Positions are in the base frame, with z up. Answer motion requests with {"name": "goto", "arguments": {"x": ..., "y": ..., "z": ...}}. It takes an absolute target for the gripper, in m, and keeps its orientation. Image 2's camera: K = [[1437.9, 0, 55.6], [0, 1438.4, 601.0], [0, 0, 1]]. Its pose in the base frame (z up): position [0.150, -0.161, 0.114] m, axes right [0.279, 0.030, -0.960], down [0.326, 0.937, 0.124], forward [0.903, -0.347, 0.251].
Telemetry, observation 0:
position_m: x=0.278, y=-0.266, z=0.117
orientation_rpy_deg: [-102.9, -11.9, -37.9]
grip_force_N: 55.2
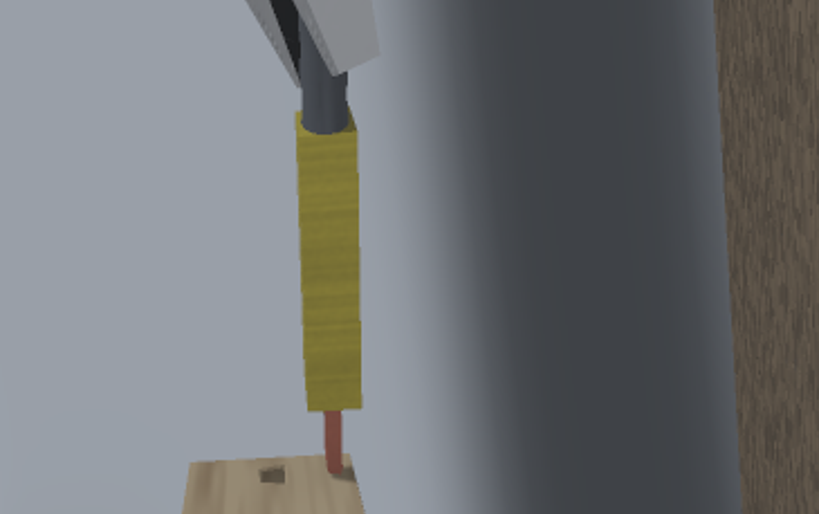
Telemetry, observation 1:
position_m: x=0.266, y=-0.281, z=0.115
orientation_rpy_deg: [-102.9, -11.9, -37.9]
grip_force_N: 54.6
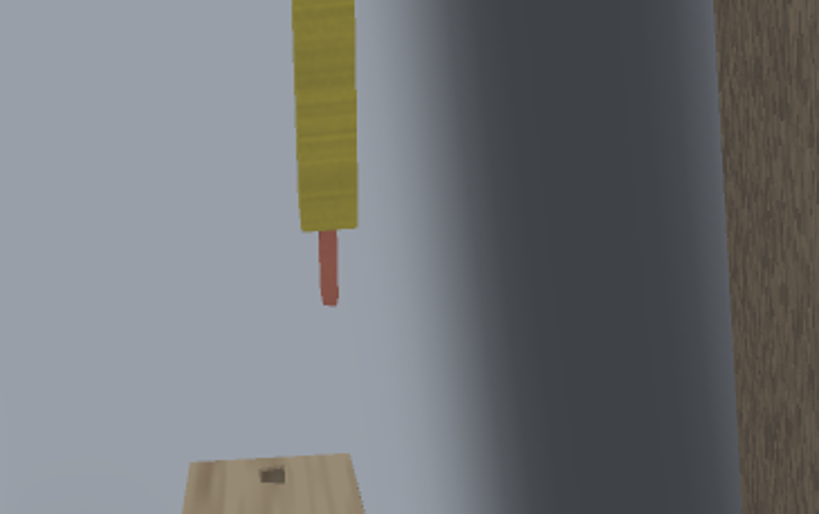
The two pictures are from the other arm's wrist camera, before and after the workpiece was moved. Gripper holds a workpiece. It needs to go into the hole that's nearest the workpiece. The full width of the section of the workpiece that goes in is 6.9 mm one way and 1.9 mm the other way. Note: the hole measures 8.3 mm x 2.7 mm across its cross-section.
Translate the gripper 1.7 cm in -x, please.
{"name": "goto", "arguments": {"x": 0.249, "y": -0.281, "z": 0.115}}
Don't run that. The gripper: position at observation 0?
x=0.278, y=-0.266, z=0.117
